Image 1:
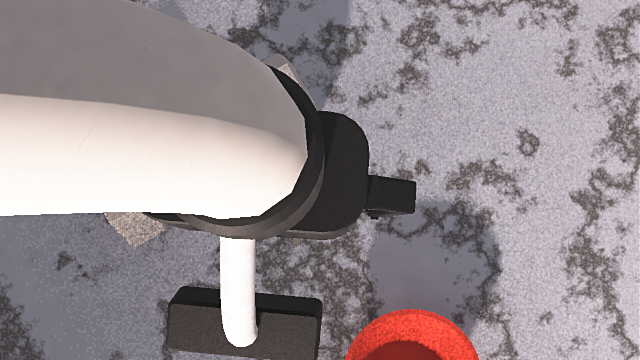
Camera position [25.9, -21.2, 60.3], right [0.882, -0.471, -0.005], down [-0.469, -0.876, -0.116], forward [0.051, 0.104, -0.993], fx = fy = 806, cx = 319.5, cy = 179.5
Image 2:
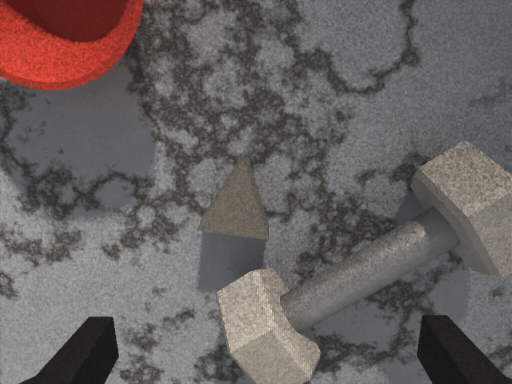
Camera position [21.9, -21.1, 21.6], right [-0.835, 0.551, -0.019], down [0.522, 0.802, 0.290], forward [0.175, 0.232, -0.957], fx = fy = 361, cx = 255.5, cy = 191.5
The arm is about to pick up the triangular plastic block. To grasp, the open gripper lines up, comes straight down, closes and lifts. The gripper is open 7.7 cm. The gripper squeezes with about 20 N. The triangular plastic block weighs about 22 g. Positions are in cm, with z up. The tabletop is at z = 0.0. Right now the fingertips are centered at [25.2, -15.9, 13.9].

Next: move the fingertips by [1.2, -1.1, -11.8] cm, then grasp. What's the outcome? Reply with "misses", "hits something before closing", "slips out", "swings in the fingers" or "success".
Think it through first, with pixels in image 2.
Open fingertips: [168, 192] and [304, 190]
Their height above the table: 2.1 cm
Way in: clear.
The fingers overlap it by 0.6 cm from their tips.
Width at the pads: 2.4 cm
Once gripped, the pads press on it about 25° from head-on.
Weight: about 22 g
Center of mass: [237, 203], 0.9 cm horizontally from the middle of where it's gripped
The pads can hold that.
Answer: success

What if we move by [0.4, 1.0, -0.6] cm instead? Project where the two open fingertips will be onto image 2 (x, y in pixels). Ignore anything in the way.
[137, 352] and [413, 352]

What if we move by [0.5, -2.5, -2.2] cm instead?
[80, 236] and [336, 234]

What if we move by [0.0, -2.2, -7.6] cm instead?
[151, 186] and [325, 183]

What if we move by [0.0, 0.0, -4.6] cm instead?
[163, 255] and [368, 253]

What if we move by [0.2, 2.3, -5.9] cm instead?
[200, 285] and [381, 283]

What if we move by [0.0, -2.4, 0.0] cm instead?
[51, 266] and [373, 263]
